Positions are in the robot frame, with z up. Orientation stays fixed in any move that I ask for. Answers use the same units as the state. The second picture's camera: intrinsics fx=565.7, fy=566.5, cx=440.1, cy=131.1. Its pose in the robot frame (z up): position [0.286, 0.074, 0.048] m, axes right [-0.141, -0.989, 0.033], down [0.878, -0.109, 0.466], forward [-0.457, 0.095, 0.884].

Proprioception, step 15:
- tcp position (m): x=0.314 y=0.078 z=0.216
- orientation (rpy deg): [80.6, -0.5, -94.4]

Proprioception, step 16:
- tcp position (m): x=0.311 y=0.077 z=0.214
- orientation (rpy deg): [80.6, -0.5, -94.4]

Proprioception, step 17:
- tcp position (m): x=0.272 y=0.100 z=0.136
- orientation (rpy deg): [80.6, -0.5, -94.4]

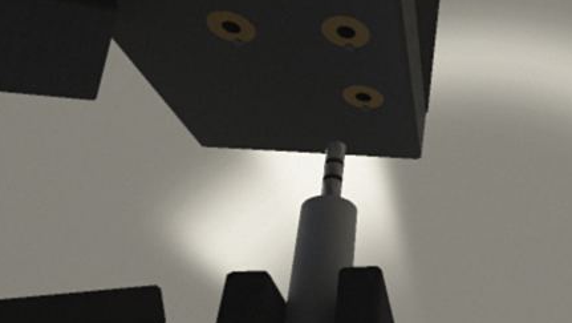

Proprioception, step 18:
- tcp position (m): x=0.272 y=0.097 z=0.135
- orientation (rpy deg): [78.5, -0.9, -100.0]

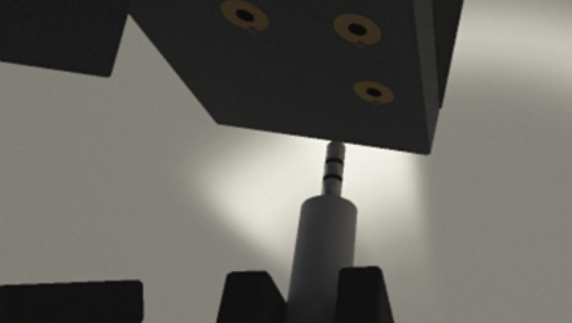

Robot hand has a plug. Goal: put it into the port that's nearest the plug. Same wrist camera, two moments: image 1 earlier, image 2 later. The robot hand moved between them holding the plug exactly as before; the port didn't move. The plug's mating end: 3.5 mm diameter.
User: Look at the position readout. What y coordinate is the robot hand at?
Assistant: 0.097
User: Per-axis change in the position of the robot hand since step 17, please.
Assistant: x=0.000 y=-0.003 z=-0.001
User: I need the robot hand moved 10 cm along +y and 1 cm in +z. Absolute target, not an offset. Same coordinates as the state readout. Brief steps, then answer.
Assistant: Now at x=0.272 y=0.097 z=0.135
Move by x=0.000 y=0.100 z=0.010
x: 0.272 + 0.000 = 0.272
y: 0.097 + 0.100 = 0.197
z: 0.135 + 0.010 = 0.145
Final answer: x=0.272 y=0.197 z=0.145
